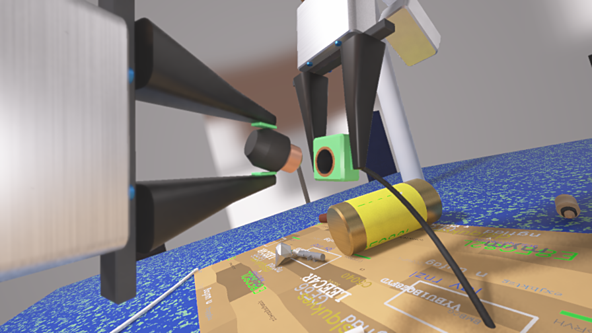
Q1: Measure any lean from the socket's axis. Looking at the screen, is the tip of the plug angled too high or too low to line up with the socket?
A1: Too low

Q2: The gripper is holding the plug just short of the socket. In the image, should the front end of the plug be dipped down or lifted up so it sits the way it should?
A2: up

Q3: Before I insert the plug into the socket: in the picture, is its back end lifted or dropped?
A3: Lifted

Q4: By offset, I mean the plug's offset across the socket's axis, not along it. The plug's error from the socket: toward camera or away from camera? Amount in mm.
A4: Toward camera, 4.2 mm.
